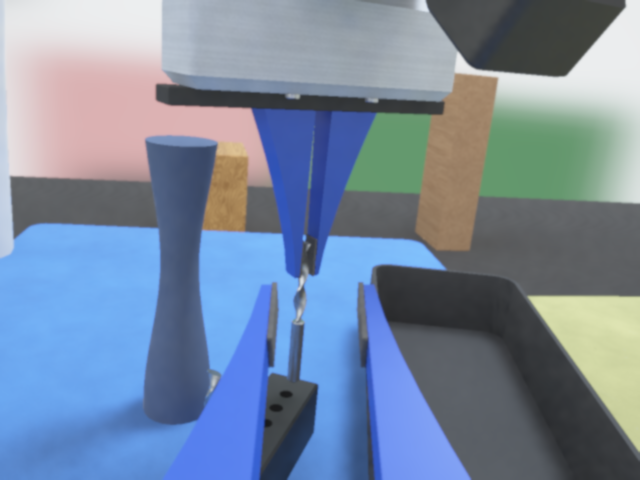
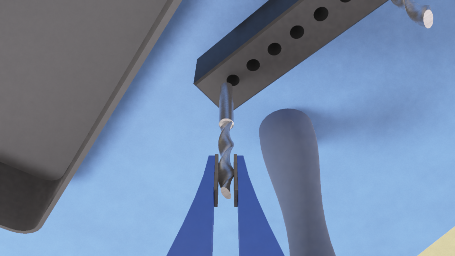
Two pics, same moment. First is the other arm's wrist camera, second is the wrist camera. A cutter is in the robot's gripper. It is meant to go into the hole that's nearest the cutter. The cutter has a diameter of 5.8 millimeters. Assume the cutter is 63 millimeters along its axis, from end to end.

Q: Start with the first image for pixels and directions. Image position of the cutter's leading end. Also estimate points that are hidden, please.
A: x=293, y=379
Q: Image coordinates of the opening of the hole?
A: x=286, y=394
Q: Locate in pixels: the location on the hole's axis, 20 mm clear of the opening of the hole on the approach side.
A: x=289, y=353
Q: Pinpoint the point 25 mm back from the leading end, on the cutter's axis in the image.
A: x=297, y=327
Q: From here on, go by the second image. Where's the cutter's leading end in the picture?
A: x=226, y=87
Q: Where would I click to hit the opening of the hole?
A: x=233, y=80
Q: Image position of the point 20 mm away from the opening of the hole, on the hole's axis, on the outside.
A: x=233, y=104
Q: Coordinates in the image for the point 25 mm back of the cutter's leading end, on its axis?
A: x=226, y=120
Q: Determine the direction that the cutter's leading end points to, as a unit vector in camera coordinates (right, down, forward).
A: [0.00, -0.60, 0.80]
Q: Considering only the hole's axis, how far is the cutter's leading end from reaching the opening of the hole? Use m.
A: 0.007 m
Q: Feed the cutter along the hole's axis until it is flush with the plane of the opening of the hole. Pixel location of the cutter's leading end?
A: x=226, y=80
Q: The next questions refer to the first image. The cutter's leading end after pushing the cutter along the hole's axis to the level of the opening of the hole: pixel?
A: x=292, y=392
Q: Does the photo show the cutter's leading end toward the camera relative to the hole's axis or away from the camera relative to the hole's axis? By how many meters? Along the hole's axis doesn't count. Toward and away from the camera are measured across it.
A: 0.001 m away
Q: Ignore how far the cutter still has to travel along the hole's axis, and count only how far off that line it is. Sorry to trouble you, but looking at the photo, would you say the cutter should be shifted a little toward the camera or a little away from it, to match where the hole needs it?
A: toward
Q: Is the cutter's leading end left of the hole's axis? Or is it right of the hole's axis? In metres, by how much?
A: 0.003 m right
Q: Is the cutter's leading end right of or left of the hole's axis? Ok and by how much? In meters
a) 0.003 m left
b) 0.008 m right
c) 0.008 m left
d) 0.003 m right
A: d
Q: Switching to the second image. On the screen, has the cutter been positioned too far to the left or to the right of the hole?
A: It has been positioned too far to the left.
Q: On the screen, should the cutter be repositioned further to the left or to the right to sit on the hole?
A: It should be repositioned further to the right.
